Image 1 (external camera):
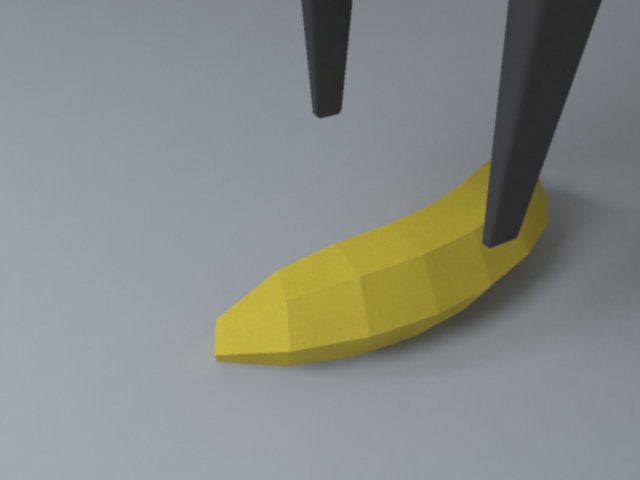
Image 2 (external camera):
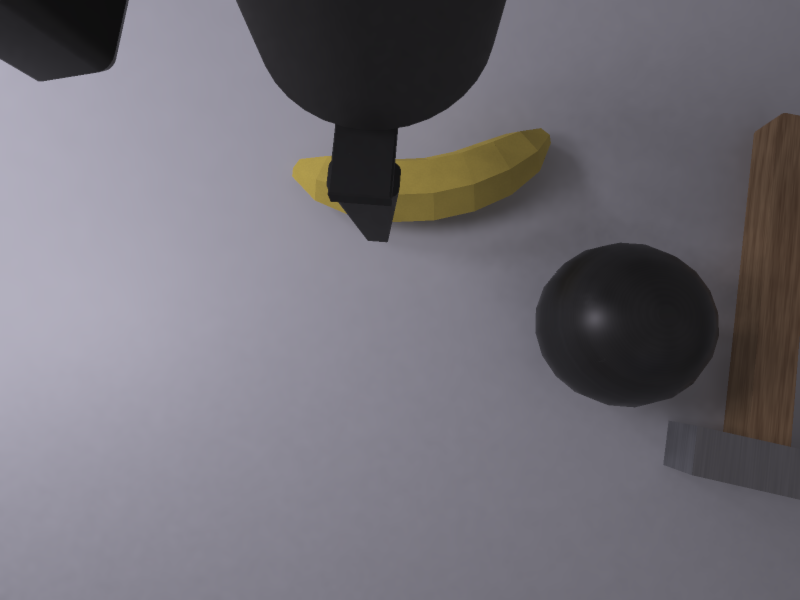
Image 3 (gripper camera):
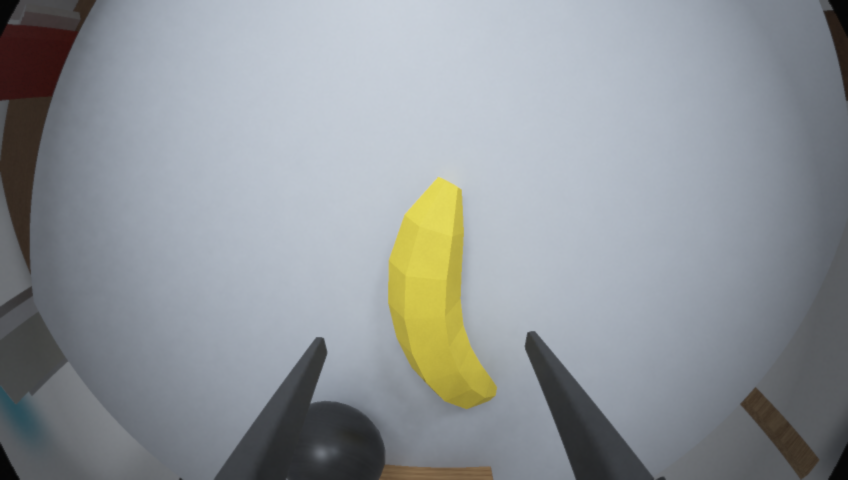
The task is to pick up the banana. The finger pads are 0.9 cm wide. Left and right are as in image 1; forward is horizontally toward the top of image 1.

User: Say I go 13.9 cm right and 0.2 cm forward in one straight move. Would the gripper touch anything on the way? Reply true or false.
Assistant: true
